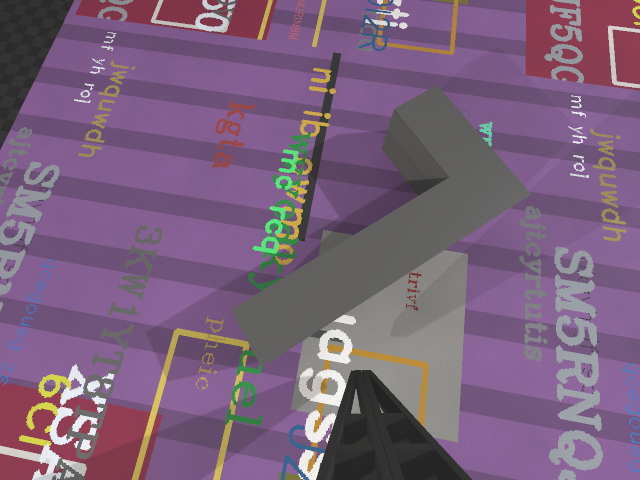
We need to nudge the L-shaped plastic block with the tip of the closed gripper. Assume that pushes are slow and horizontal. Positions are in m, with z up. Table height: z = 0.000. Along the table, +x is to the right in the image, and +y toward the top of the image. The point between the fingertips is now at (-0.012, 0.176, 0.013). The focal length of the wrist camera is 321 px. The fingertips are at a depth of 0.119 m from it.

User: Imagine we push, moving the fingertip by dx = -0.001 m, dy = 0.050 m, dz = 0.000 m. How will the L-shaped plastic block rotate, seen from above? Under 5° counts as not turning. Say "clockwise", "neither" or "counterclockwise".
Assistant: clockwise

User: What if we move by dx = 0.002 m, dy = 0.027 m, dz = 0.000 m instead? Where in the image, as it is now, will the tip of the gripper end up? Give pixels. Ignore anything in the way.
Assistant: (364, 302)

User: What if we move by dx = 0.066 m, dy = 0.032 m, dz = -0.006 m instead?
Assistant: (517, 290)

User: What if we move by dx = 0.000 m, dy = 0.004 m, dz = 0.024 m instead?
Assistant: (369, 372)

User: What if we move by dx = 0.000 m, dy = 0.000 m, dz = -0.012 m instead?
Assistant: (357, 372)
